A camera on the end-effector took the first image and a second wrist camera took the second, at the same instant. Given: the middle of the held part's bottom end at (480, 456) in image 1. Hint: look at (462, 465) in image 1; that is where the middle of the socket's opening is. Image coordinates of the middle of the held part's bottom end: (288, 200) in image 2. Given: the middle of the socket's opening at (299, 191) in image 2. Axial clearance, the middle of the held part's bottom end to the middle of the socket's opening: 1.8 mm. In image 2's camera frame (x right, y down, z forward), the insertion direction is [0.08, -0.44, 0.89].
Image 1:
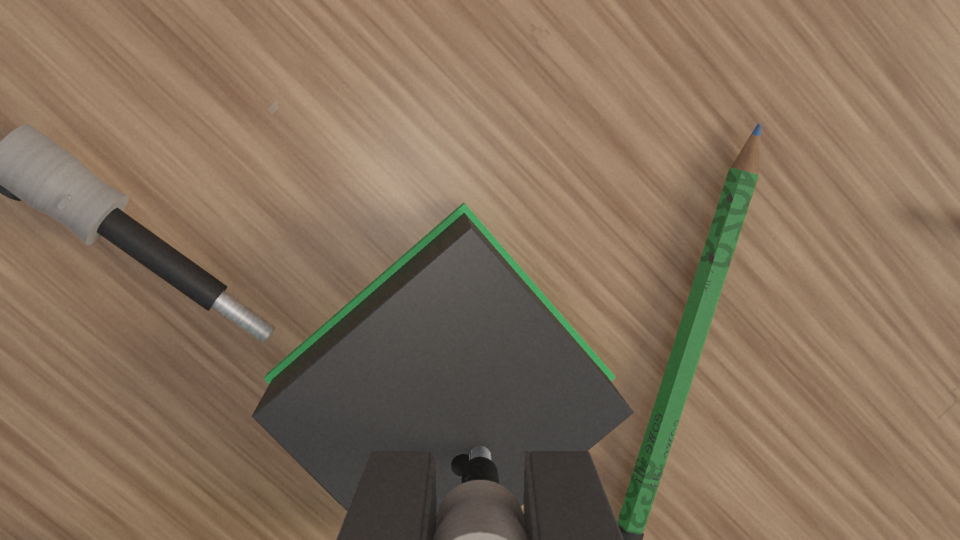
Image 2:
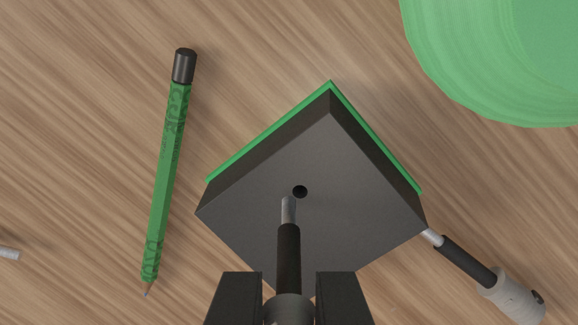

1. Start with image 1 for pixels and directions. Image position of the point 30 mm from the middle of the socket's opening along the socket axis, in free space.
(472, 535)
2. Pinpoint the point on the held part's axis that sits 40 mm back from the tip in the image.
(480, 515)
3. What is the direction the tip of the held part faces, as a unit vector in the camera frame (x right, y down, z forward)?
[0.00, -0.01, 1.00]
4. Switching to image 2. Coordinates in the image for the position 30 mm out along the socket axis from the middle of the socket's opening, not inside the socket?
(294, 243)
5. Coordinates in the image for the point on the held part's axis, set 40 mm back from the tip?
(288, 297)
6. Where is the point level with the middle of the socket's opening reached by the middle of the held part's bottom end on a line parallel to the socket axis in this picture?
(289, 198)
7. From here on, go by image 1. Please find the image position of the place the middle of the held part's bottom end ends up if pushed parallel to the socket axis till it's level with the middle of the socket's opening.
(479, 453)
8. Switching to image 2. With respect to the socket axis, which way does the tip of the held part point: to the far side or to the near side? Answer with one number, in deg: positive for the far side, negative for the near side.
-10
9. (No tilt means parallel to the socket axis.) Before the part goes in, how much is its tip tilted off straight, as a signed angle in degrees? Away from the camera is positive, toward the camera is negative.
-10°
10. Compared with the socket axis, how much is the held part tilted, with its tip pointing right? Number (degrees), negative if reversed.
-5
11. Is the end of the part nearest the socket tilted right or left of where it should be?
left
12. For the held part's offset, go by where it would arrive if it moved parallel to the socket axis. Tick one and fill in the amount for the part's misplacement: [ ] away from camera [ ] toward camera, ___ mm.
Away from camera, 3.1 mm
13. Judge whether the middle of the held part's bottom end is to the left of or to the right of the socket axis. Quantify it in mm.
left, 3.3 mm
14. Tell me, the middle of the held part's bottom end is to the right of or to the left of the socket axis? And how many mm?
left, 3.3 mm
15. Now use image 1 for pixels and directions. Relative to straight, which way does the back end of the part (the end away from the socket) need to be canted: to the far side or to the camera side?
Far side
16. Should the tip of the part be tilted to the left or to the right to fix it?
The tip should be tilted to the left.
